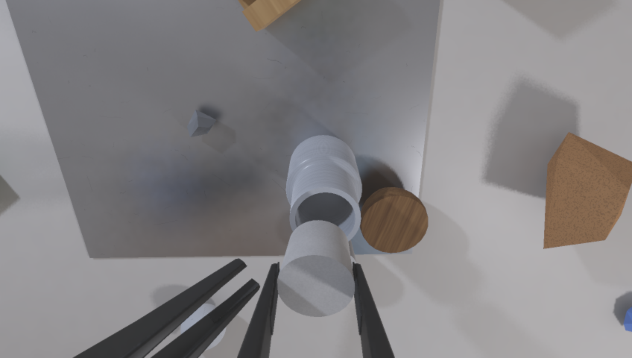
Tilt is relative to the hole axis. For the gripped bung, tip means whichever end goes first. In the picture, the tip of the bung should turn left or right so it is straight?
left
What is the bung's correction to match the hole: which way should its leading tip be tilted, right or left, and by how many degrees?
Left, 3 degrees
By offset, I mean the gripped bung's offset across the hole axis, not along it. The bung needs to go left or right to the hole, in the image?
Right
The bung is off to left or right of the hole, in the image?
Left
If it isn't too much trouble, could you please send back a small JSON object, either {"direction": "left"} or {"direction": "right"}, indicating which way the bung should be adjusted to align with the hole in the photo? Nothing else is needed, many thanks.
{"direction": "right"}
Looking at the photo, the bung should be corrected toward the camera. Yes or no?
Yes
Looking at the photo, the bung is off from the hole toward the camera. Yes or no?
No
